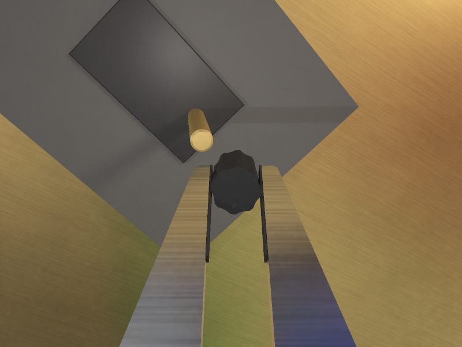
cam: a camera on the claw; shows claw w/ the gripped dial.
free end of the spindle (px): (201, 140)
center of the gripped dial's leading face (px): (235, 170)
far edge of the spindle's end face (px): (205, 149)
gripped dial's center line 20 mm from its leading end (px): (235, 187)
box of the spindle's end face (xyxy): [192, 131, 211, 150]
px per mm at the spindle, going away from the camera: 2.5
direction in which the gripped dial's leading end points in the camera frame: [0.00, -0.29, 0.96]

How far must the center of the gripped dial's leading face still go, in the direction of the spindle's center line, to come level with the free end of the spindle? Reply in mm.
Can't tell exactly when looking along the axis: about 0 to 13 mm. A side view would settle it.
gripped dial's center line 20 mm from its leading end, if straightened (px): (243, 187)
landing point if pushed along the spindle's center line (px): (233, 167)

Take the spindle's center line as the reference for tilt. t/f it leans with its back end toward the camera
true

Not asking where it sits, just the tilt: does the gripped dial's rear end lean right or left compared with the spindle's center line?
left

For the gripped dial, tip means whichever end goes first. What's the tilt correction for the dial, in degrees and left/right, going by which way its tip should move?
7° left

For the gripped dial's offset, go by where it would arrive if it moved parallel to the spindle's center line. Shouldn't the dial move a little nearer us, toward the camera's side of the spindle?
Yes

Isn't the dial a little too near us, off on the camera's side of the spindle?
No
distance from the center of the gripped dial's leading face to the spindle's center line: 16.7 mm
